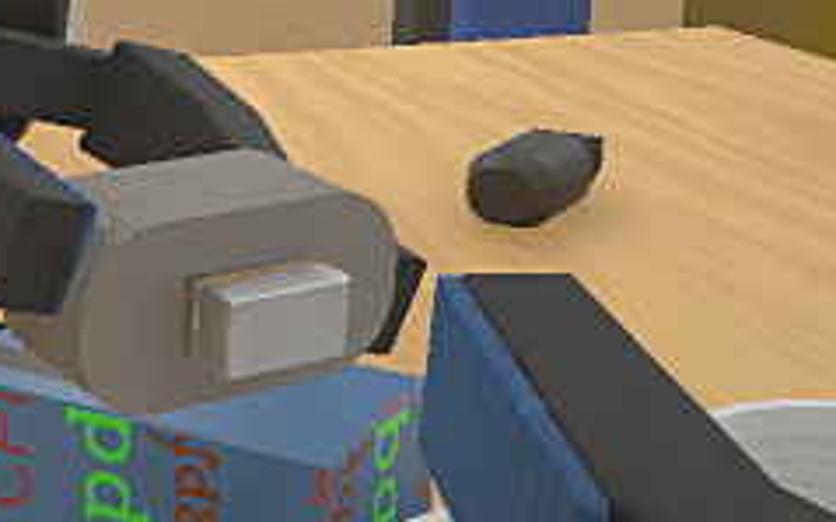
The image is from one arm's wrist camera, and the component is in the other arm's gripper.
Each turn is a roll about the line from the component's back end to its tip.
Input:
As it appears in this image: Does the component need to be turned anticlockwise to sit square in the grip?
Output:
no

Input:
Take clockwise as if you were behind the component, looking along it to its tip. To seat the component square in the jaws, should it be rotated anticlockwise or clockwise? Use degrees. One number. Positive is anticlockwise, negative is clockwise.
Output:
17

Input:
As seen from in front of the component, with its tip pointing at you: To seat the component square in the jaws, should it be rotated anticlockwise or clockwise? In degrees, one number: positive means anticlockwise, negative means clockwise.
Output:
-17
